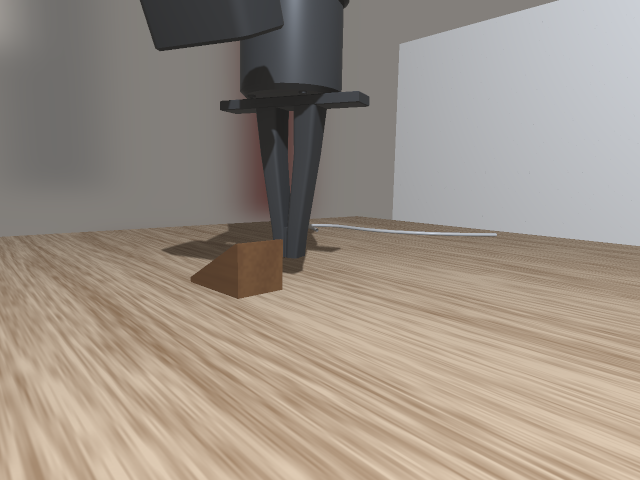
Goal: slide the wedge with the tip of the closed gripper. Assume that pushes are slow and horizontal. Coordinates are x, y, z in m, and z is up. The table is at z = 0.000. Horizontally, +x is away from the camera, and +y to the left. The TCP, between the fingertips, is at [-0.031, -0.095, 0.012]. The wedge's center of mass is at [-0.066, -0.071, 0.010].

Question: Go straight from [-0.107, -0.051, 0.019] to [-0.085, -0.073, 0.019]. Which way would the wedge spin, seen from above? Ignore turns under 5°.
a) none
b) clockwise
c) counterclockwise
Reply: c
